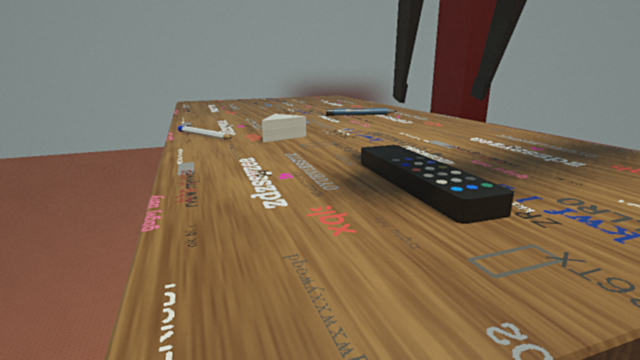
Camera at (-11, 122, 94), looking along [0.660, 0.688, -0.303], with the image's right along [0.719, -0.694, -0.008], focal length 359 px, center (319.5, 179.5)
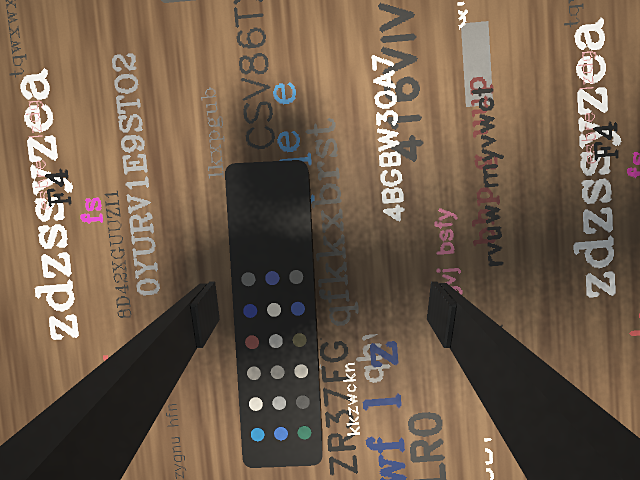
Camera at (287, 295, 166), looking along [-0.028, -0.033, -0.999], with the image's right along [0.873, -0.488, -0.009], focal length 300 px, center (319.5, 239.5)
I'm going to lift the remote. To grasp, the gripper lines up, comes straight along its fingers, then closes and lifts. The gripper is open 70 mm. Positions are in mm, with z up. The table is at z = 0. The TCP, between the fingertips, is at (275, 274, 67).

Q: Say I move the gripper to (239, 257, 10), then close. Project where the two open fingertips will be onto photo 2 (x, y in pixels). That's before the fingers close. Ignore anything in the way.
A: (212, 335) and (345, 335)

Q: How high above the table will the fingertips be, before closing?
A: 10 mm

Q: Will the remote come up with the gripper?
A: Yes.

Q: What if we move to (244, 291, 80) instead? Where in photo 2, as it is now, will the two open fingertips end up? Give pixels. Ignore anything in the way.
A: (81, 311) and (321, 311)

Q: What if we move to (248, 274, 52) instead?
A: (169, 325) and (351, 325)
